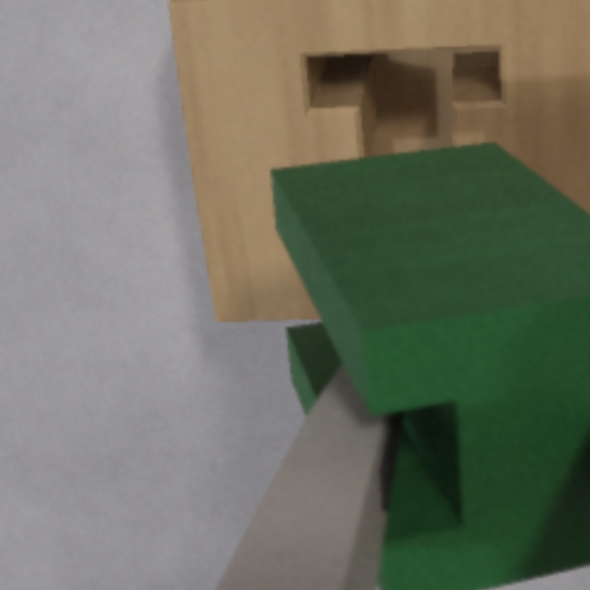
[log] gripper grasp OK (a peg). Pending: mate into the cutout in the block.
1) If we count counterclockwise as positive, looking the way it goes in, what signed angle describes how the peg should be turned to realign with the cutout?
2°
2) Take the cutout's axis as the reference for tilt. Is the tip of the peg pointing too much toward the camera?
No
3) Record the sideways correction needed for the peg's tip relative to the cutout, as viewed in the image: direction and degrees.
Right, 16°
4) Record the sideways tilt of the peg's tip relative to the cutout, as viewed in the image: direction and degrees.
Left, 16°
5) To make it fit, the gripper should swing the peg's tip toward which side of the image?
Right
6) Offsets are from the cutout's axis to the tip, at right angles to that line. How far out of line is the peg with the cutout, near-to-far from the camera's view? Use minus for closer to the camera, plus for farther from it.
+0.9 mm
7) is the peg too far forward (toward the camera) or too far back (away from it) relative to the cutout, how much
too far back, 0.9 mm
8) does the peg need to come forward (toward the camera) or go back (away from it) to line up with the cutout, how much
forward, 0.9 mm
